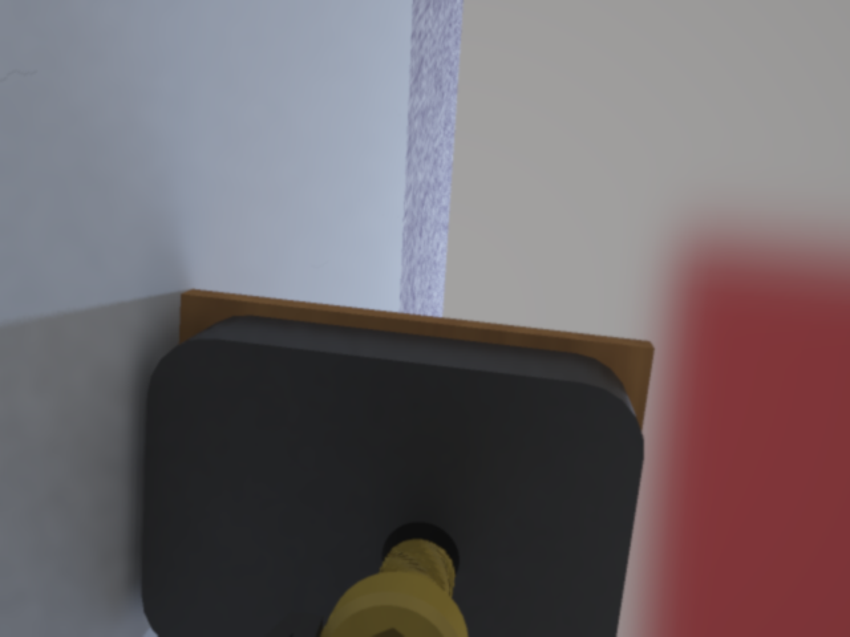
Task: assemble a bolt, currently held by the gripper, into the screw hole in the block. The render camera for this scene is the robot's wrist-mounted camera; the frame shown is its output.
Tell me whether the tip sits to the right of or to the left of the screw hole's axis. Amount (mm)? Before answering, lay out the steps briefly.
Tip at (418, 574), screw hole at (420, 558)
Gap along the axis ≈ 5.5 mm
Pushed straight in, it lands at (422, 558)
Its miss has a component of 1.5 px to the right
Scale that way ≈ 6.01 px/mm
Offset = 1.5 / 6.01 = 0.2 mm
So: Right, 0.2 mm
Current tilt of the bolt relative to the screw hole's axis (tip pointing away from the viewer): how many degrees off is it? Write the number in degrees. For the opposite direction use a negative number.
9
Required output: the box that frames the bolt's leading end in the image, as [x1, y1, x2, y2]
[382, 538, 453, 609]
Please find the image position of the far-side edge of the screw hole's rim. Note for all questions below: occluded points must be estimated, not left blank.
(411, 593)
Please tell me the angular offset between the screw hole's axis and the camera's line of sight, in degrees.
27 degrees
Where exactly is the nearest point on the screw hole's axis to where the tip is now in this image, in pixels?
(416, 574)
